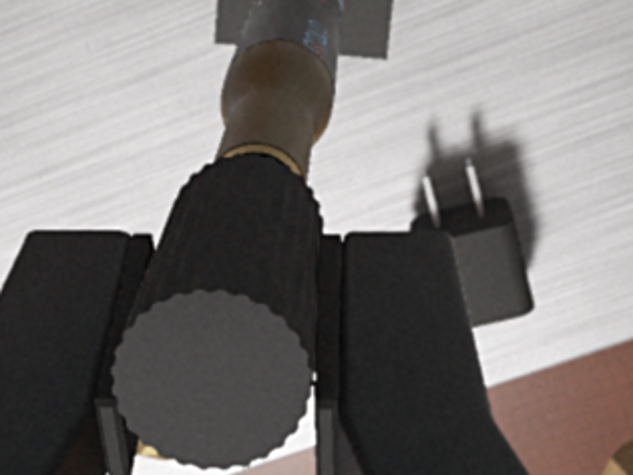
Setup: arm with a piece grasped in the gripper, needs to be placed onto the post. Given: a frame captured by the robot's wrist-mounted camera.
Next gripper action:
It's lined up and straight, so guide it straight on.
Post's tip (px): (256, 190)
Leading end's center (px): (247, 226)
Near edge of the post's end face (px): (266, 144)
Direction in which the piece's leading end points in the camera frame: [0.02, -0.27, 0.96]
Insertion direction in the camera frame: [0.03, -0.27, 0.96]
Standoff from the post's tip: 10 mm
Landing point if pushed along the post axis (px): (256, 187)
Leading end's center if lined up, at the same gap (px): (247, 229)
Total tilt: 0°
